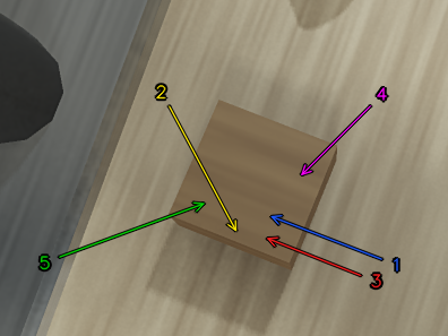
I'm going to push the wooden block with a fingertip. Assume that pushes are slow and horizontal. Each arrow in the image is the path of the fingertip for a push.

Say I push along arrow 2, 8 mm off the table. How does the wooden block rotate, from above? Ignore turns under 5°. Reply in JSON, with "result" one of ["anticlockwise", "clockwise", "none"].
{"result": "anticlockwise"}
